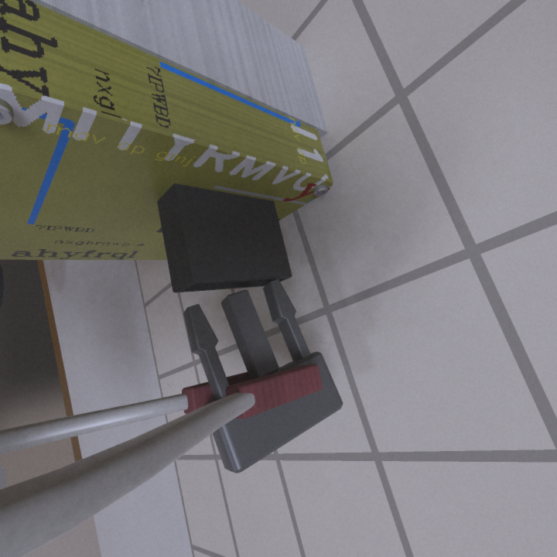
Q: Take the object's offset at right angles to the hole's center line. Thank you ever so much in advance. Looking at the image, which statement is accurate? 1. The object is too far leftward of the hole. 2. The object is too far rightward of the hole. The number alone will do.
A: 1

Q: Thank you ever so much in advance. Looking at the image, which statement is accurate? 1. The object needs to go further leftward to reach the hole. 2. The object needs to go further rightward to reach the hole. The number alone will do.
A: 2

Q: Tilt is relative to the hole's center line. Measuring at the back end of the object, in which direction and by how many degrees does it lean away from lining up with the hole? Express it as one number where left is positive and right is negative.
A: -10°

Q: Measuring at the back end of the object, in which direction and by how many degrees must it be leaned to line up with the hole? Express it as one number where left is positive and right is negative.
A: +10°
